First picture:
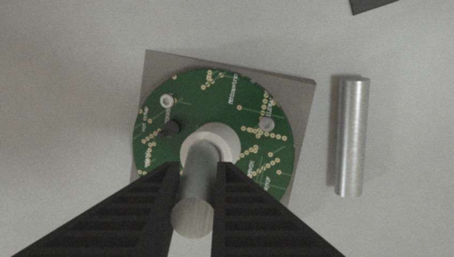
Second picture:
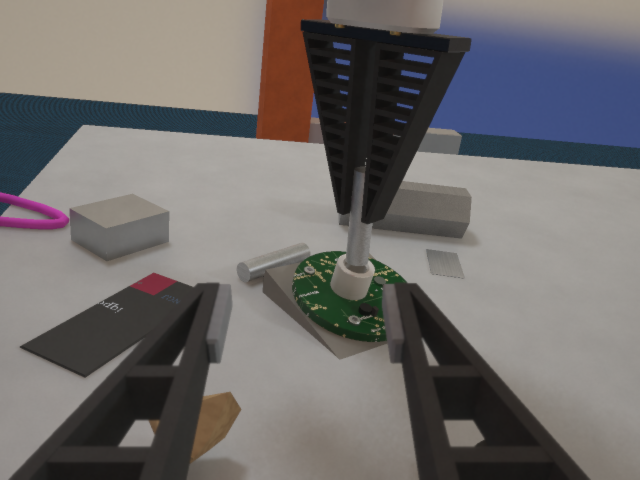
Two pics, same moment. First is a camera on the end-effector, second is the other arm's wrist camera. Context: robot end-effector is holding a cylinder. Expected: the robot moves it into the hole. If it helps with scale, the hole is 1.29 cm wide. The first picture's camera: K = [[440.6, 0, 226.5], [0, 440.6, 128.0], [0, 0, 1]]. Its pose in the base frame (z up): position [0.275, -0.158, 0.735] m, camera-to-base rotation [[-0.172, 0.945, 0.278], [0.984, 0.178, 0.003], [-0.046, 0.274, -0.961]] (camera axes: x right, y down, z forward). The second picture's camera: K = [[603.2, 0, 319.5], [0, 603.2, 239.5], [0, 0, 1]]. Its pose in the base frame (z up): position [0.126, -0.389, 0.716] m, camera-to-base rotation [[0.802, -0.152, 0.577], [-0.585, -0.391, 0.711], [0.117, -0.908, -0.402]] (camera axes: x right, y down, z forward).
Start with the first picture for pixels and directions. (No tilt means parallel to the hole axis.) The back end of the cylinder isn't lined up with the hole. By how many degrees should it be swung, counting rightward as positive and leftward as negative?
-14°
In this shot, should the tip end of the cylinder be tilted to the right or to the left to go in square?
It should be tilted to the right.
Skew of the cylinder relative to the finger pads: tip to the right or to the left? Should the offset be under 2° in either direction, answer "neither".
neither
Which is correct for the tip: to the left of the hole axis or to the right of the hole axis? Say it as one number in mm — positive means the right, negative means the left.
0.0
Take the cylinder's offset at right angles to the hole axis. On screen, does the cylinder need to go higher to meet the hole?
No
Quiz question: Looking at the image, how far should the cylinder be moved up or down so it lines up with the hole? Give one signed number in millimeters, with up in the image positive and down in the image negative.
-0.9 mm
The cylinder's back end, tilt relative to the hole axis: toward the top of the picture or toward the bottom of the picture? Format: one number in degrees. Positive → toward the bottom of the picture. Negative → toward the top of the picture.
1
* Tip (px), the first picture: (203, 157)
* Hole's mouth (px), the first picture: (205, 157)
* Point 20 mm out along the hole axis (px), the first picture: (189, 174)
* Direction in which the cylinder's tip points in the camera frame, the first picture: [0.00, -0.26, 0.97]
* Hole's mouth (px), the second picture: (356, 265)
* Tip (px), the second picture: (356, 261)
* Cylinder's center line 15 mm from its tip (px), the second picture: (359, 236)
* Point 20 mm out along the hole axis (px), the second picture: (366, 236)
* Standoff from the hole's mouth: 3.1 mm
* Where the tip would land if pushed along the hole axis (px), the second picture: (355, 265)
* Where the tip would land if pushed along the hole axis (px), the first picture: (205, 155)
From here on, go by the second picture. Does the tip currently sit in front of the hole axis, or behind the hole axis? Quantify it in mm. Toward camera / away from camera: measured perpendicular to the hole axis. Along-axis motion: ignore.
0.8 mm in front
